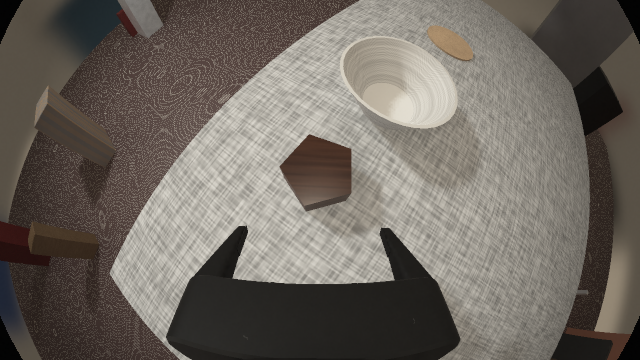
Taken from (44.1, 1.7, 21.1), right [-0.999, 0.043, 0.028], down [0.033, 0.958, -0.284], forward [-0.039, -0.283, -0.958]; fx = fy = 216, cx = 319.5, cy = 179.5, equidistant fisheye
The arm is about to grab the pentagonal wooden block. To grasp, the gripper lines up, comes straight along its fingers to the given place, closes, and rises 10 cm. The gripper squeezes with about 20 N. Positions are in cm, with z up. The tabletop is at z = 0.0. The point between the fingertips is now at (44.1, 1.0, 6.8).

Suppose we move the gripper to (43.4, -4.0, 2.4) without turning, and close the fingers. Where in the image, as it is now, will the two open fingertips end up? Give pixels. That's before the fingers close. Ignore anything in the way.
(270, 177) and (368, 178)

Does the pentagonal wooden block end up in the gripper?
Yes.

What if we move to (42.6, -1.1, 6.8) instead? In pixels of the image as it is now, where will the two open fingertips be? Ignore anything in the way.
(268, 198) and (397, 199)

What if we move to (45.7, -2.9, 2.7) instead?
(244, 189) and (345, 191)

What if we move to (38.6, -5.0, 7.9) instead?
(325, 137) and (440, 144)

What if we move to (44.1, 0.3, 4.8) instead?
(255, 221) and (372, 223)

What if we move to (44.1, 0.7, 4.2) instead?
(257, 228) and (370, 229)

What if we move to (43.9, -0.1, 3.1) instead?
(263, 219) and (369, 220)
